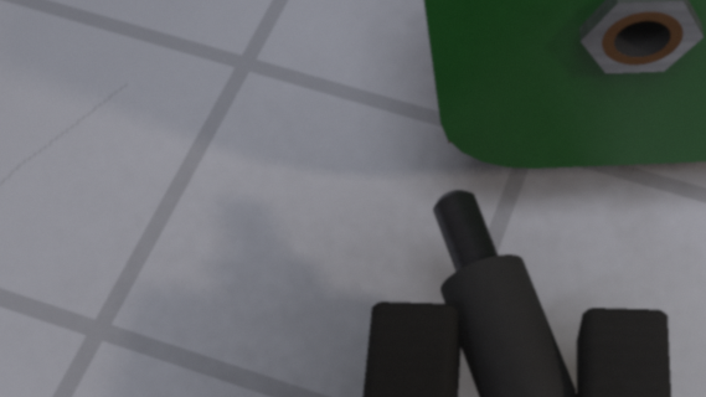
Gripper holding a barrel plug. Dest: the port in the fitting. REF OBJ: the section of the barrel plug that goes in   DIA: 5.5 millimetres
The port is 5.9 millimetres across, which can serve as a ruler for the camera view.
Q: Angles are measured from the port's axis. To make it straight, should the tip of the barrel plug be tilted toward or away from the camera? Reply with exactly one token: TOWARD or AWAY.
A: AWAY

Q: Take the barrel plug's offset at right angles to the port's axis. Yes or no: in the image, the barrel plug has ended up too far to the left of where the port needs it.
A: Yes

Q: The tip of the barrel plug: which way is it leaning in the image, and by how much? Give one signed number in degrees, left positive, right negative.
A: 17°

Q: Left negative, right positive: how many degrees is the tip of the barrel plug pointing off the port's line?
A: -17°

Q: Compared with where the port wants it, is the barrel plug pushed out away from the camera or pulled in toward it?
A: Pushed out
